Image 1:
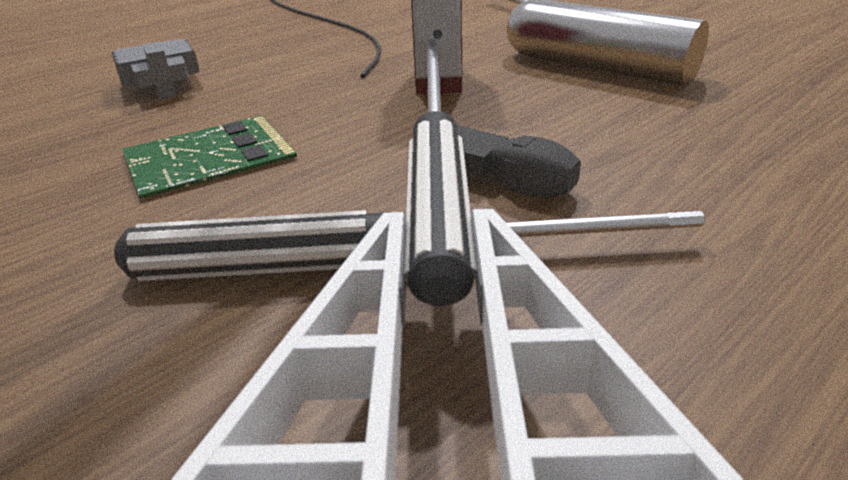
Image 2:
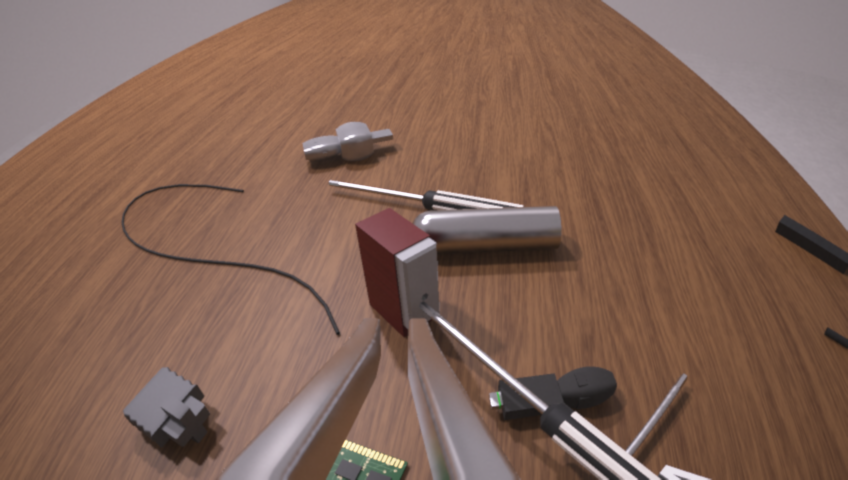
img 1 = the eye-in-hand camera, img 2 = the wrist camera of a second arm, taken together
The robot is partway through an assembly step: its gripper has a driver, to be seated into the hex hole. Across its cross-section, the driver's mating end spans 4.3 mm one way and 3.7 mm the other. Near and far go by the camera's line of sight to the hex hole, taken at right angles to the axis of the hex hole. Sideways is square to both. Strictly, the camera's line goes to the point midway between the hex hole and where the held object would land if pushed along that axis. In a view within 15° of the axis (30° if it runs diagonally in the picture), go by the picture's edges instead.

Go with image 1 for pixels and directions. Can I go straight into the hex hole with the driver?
No. Twist the driver 6° counterclockwise, as seen from its rear end. Move the driver 2 mm right and 4 mm to the near side. Then guide it straight in.
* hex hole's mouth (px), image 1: (437, 34)
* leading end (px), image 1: (432, 43)
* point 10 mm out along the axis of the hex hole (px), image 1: (437, 41)
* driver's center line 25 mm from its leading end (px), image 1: (433, 63)
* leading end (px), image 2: (421, 304)
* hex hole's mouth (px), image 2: (424, 297)
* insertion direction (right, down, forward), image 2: [-0.62, -0.44, 0.65]
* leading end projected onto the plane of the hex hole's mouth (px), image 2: (421, 304)
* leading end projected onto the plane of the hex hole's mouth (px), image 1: (432, 43)
